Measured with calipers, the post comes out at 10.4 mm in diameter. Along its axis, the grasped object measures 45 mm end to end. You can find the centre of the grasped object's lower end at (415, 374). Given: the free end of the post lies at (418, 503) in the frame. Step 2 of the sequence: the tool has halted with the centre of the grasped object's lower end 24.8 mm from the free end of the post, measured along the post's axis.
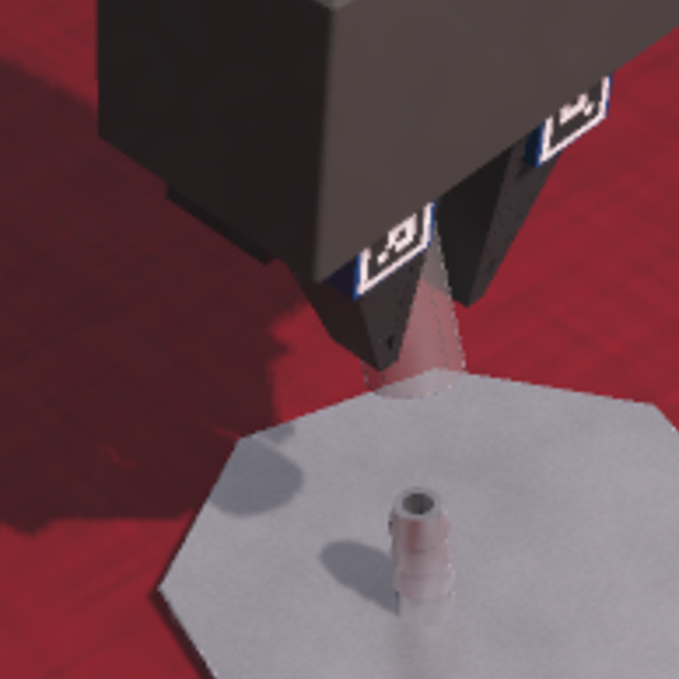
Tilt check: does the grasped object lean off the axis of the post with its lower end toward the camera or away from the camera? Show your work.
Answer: Lower end at (415, 374)
10 mm back along its center line: (403, 320)
If it were straight, that would be at (412, 326)
The difference has a component of 8.3 px away from the camera
At about 3.94 px/mm, that's 8.3 / 3.94 = 2.1 mm
Its tail end leans asin(2.1 / 10) = 12° that way, so its lower end points toward the camera
=> toward
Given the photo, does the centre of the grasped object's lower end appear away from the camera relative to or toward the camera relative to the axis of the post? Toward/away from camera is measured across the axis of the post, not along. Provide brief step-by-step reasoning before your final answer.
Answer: Lower end at (415, 374), post at (418, 503)
Gap along the axis ≈ 24.8 mm
Pushed straight on, it lands at (422, 488)
Its miss has a component of 15.1 px away from the camera
Scale that way ≈ 4.08 px/mm
Offset = 15.1 / 4.08 = 3.7 mm
=> away
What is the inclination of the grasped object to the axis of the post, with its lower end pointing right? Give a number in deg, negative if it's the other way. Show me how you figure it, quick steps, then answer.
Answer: Lower end at (415, 374)
10 mm back along its center line: (403, 320)
If it were straight, that would be at (412, 326)
The difference has a component of 8.4 px left
At about 6.32 px/mm, that's 8.4 / 6.32 = 1.3 mm
Its tail end leans asin(1.3 / 10) = 7° that way, so its lower end points right
=> 7
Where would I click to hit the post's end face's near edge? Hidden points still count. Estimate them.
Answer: (419, 520)
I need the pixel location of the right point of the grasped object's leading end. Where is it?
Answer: (465, 366)
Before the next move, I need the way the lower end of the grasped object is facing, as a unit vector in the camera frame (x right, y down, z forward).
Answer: [0.26, 0.89, 0.38]
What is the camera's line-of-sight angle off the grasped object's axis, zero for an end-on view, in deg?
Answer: 62 deg
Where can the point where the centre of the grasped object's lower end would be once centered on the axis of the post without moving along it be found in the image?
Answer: (410, 389)
